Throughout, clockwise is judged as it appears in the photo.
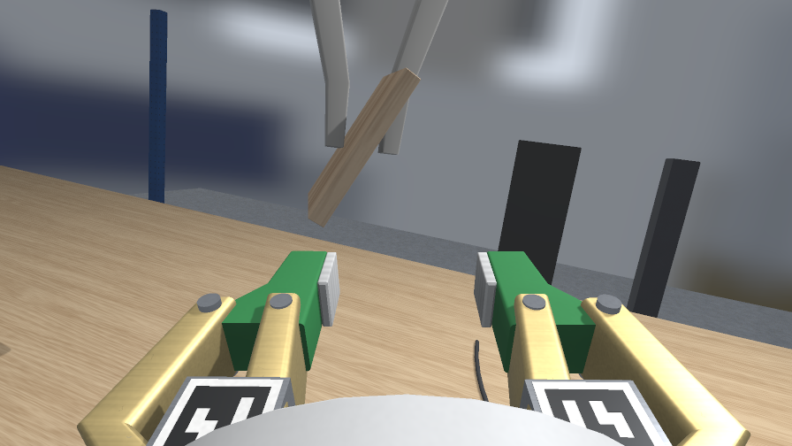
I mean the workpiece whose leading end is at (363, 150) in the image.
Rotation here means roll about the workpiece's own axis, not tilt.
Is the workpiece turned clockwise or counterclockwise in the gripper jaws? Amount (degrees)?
27 degrees clockwise
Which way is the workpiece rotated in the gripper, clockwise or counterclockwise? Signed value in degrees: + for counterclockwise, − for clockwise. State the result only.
-27
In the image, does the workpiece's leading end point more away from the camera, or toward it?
Toward
